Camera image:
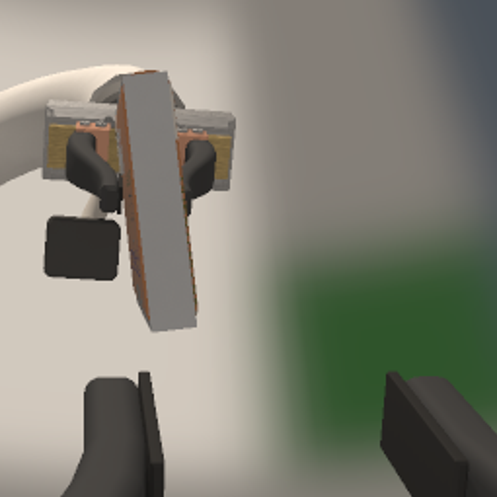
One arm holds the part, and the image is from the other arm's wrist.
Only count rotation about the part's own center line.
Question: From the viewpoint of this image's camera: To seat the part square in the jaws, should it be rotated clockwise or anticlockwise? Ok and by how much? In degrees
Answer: 10° clockwise
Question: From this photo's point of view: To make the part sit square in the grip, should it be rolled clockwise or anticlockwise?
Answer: clockwise
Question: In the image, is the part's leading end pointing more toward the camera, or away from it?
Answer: toward
